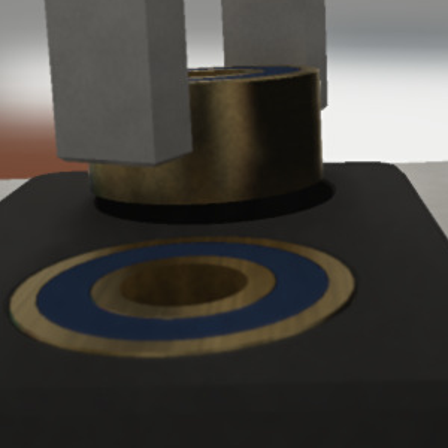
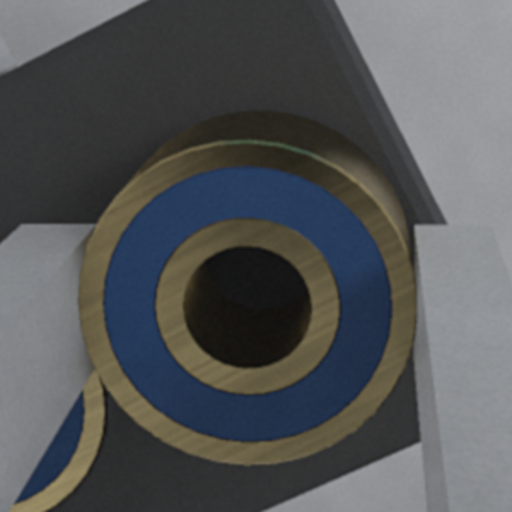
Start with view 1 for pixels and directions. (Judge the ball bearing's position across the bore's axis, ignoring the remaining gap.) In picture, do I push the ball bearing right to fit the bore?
Yes

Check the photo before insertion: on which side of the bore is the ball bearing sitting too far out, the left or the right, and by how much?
The left, 1.3 mm

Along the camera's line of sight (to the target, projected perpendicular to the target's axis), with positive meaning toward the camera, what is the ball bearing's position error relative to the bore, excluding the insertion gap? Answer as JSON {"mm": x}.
{"mm": -2.3}

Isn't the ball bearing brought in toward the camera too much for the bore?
No

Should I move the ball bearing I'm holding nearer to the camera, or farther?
I should move it nearer.
